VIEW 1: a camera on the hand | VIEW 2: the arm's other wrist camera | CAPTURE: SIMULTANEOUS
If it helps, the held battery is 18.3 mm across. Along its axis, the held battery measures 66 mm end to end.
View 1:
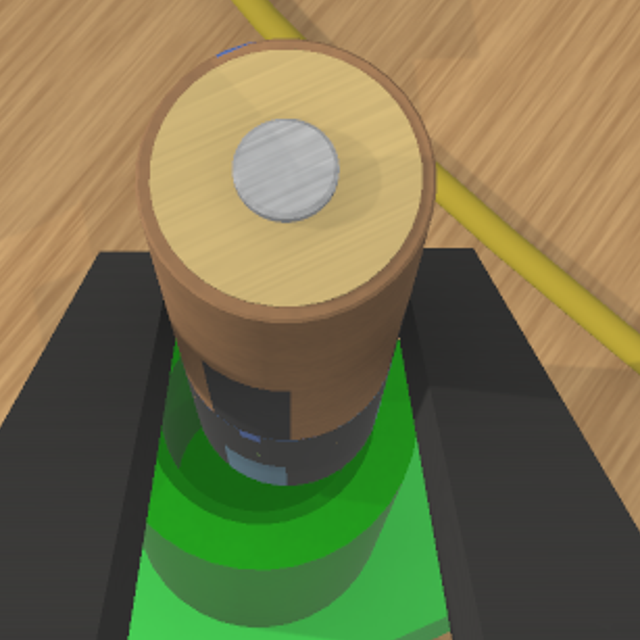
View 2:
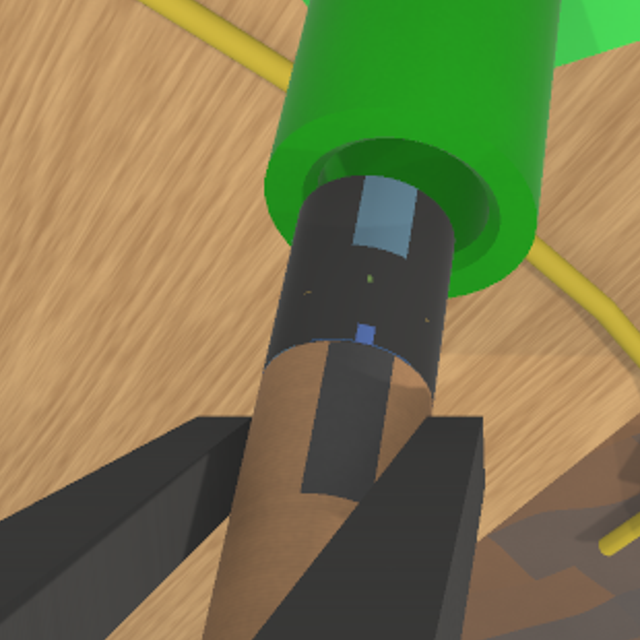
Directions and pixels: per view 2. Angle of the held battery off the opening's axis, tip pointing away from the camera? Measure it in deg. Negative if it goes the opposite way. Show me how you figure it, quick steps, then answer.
If it were straight, the held battery would be seen about 48° from end-on
It's seen about 45° from end-on
Its tail end leans 48 - 45 = 3° closer to the camera, so its tip points farther from the camera
So: 3

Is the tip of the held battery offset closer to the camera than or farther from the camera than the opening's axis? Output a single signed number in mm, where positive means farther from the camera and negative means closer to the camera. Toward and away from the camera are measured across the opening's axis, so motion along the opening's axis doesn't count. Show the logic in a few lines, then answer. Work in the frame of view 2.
View 2: tip at (377, 232), opening at (402, 210)
View 1: tip at (287, 393), opening at (260, 407)
Let g be the gap along the axis, d the offset away from view 2's camera, and s the offset to the right in view 2
s ≈ -2.4 mm
In view 2 it looks 3.0 mm out along the axis: 0.73 g + 0.68 d + 0.01 s = 3.0
In view 1 it looks 1.4 mm out along the axis: 0.24 g + 0.94 d + 0.25 s = 1.4
Solving: g = 2.8 mm, d = 1.4 mm
So: 1.4
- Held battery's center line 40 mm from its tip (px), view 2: (327, 505)
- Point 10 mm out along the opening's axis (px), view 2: (390, 274)
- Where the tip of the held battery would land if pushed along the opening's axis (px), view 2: (380, 214)
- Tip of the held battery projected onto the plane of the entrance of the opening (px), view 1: (287, 400)

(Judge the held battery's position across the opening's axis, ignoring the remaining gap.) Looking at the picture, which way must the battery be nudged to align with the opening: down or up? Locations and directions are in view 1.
Down

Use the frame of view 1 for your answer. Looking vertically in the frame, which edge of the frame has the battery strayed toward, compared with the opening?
The top edge
